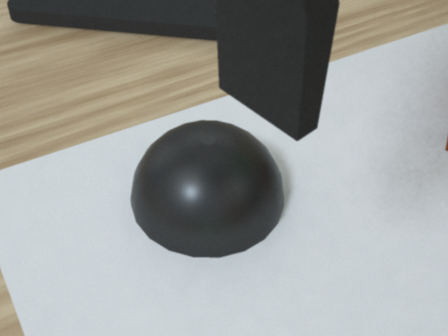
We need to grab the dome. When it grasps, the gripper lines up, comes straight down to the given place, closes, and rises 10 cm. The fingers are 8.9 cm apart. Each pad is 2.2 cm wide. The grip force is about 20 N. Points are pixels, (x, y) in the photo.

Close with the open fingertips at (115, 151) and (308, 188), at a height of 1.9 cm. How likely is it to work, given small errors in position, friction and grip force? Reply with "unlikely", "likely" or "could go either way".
could go either way
